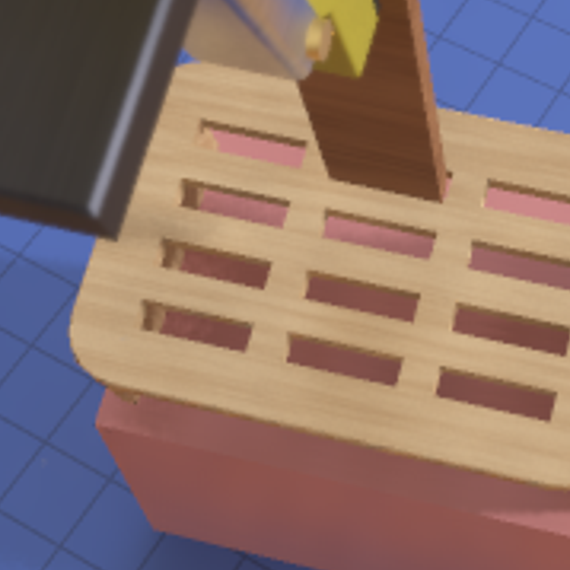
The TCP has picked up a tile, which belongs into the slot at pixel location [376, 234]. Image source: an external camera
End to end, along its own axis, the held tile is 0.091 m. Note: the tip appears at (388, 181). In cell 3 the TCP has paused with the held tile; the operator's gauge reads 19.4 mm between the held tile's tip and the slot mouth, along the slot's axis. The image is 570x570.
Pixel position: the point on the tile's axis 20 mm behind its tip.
(375, 130)
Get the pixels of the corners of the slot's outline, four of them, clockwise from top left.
(324, 208), (437, 232), (429, 260), (316, 236)
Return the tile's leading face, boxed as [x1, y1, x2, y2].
[329, 158, 447, 204]
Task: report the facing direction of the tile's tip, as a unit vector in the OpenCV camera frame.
[0.04, 0.32, 0.95]
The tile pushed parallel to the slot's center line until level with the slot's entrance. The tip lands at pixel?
(400, 220)
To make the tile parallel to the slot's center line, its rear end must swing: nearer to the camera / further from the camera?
nearer
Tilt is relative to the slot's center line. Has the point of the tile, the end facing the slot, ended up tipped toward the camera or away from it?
Toward the camera
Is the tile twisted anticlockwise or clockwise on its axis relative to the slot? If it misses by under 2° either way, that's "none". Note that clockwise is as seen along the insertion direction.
none
